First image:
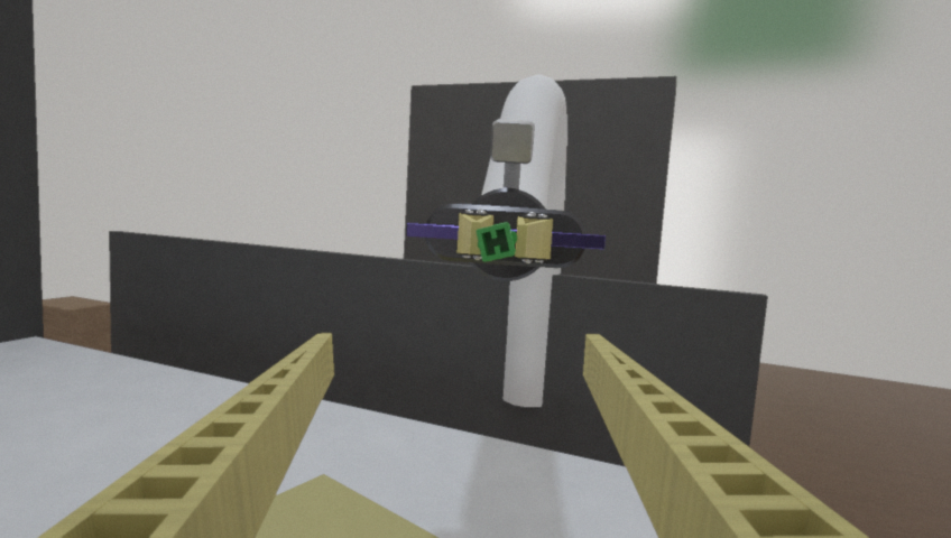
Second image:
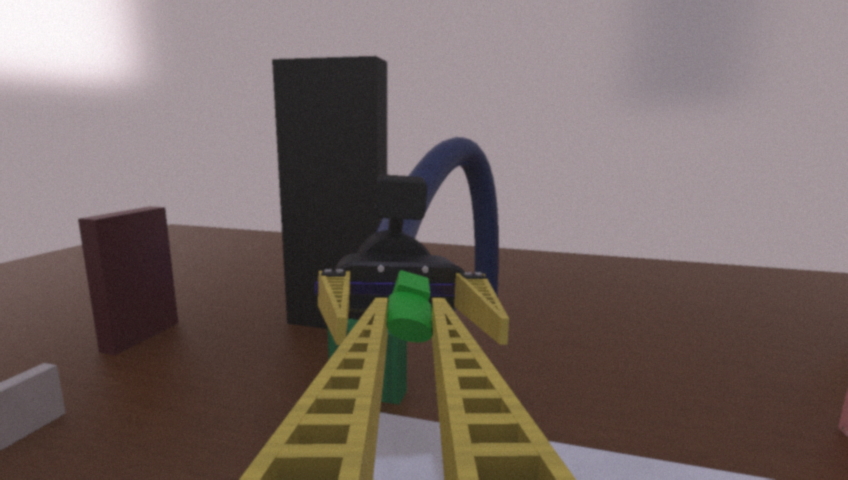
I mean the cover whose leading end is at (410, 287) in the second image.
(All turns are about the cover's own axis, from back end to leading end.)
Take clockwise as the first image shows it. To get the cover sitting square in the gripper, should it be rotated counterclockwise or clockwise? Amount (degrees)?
16 deg clockwise
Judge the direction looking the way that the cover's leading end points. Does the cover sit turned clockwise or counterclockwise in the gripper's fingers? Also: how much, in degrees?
16 deg clockwise
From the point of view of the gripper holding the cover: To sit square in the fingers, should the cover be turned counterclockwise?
Yes
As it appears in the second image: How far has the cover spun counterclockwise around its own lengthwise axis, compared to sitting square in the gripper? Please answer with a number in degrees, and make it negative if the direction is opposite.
-16
